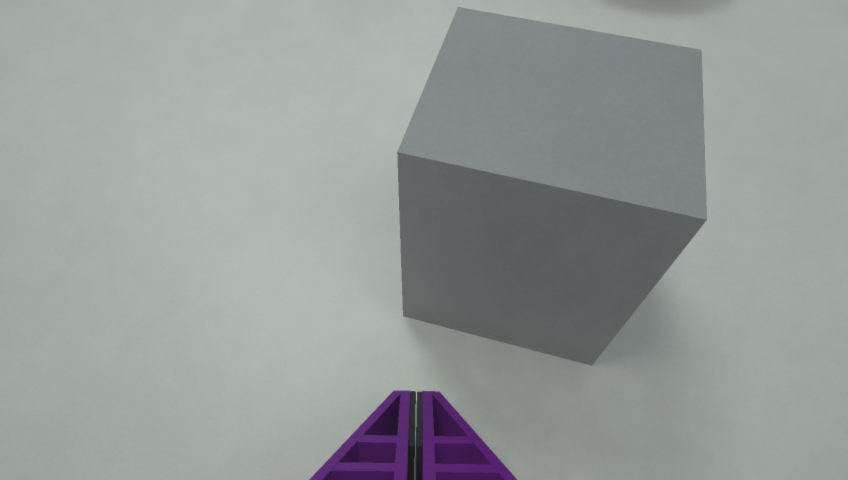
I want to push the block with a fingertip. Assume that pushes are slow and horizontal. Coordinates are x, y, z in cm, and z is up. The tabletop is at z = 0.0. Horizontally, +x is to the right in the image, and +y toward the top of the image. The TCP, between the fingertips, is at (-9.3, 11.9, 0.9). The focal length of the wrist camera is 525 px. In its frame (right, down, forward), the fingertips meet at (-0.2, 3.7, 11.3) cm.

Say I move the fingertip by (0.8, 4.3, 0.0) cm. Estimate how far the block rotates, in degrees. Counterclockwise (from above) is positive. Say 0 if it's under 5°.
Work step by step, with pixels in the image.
The push goes from (416, 411) to (447, 245).
In the image, it goes mostly up.
The center of mass is at (530, 202). Projected to the push's height, it's at (515, 252).
The push's line passes left of the center of mass.
Pushing up, left of the center of mass, turns it clockwise.
Answer: -28

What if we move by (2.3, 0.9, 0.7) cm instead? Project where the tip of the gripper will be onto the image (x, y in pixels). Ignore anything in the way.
(520, 359)

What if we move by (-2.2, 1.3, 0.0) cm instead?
(318, 353)
